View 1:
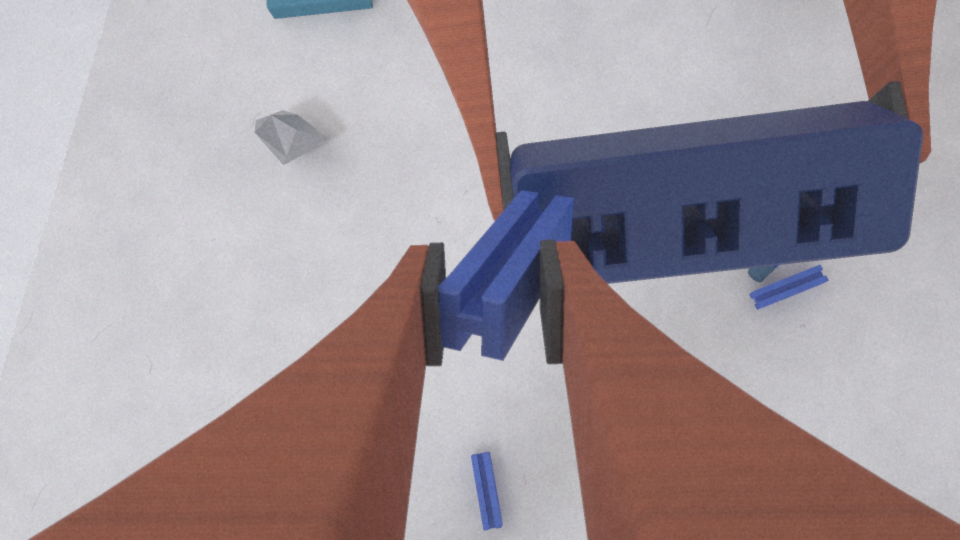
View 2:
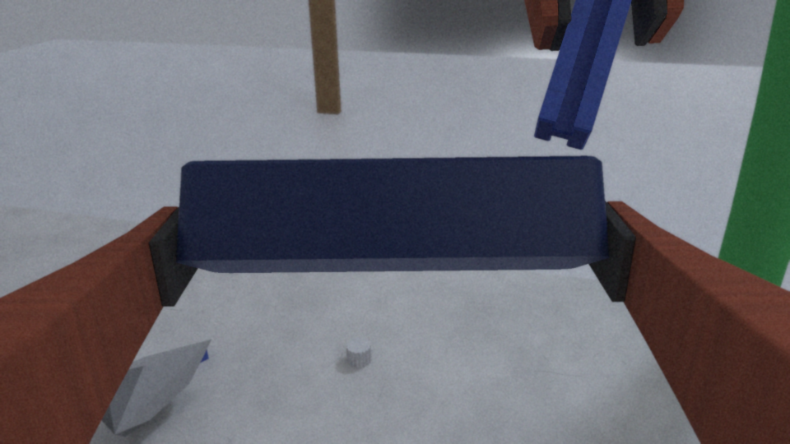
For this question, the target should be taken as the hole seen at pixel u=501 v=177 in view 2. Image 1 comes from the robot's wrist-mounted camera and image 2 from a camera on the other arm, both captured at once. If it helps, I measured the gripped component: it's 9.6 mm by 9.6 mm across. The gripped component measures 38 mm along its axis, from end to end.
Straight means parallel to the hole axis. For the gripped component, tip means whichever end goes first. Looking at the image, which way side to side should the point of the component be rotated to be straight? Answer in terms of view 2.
Right
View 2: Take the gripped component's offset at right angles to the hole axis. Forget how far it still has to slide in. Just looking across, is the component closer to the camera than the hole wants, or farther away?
closer
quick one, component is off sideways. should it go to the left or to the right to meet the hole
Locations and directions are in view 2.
to the left
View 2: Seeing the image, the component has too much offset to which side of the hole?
The right
